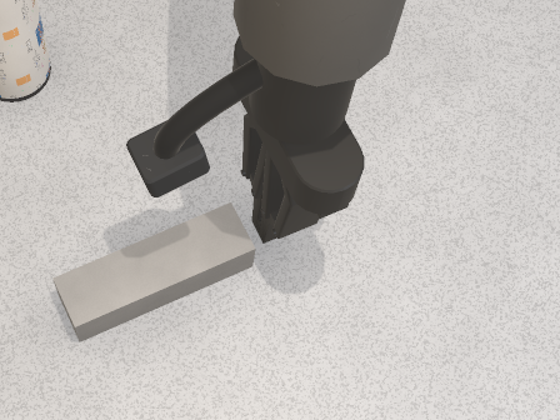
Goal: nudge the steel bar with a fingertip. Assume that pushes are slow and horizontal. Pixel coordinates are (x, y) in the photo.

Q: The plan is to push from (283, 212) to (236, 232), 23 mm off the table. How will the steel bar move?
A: It slides along with almost no turn.
